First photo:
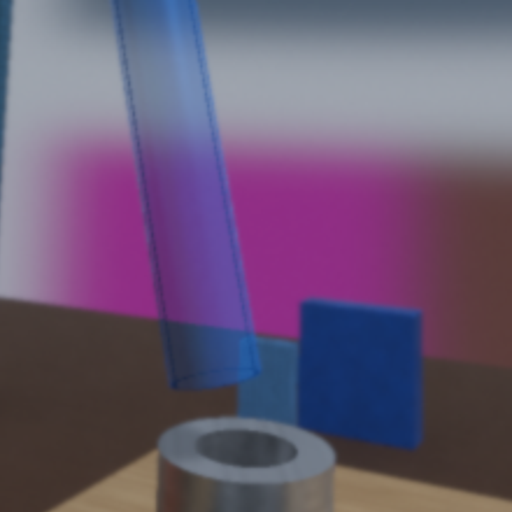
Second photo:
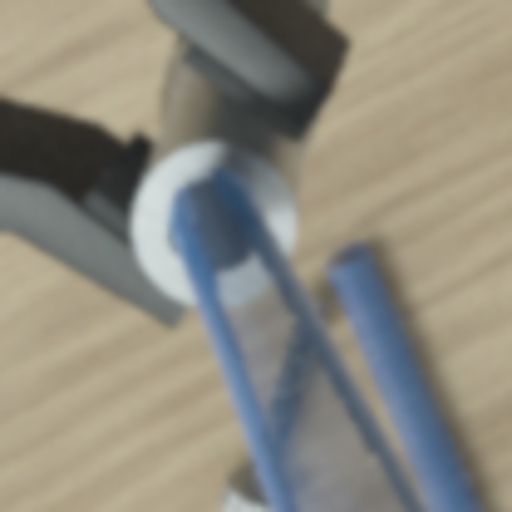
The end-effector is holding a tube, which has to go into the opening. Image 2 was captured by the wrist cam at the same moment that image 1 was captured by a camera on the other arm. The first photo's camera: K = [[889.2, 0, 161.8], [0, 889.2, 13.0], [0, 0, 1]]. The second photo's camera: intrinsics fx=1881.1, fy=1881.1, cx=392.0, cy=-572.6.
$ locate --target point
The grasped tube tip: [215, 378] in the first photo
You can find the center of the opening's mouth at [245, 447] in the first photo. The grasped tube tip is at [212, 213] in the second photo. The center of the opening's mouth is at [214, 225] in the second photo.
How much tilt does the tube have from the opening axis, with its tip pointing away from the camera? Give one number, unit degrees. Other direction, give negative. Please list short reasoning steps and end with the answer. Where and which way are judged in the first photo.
If it were straight, the tube would be seen about 74° from end-on
It's seen about 80° from end-on
Its tail end leans 80 - 74 = 6° further from the camera, so its tip points nearer to the camera
Final answer: -6
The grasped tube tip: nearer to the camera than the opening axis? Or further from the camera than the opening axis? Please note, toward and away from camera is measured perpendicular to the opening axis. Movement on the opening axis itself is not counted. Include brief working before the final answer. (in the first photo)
The first photo: tip at [215, 378], opening at [245, 447]
The second photo: tip at [212, 213], opening at [214, 225]
Let g be the gap along the axis, d the offset away from the first photo's camera, and s the offset to the right in the first photo
s ≈ -2.9 mm
In the first photo it looks 5.3 mm out along the axis: 0.95 g + 0.33 d + 0.01 s = 5.3
In the second photo it looks -0.4 mm across the axis (right is positive): 0.89 d - 0.46 s = -0.4
Solving: g = 6.3 mm, d = -1.9 mm
Final answer: Nearer
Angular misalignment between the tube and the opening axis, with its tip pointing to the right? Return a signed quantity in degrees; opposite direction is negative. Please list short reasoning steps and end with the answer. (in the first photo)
Tip at [215, 378]
30 mm back along its center line: [161, 50]
If it were straight, that would be at [223, 42]
The difference has a component of 64.0 px to the left
At about 10.56 px/mm, that's 64.0 / 10.56 = 6.1 mm
Its tail end leans asin(6.1 / 30) = 12° that way, so its tip points to the right
Final answer: 12
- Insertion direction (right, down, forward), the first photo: [-0.03, 0.99, -0.12]
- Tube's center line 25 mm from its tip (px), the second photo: [250, 296]
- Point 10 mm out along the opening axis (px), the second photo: [205, 267]
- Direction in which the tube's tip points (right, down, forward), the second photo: [-0.21, 0.14, 0.97]
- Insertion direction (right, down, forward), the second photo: [-0.01, 0.04, 1.00]
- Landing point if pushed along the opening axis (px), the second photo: [217, 189]
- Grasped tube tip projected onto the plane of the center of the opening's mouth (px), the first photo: [213, 453]
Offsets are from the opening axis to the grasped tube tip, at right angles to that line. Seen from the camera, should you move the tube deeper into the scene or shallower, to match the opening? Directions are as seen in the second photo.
Deeper
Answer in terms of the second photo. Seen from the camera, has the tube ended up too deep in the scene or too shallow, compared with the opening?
Too shallow
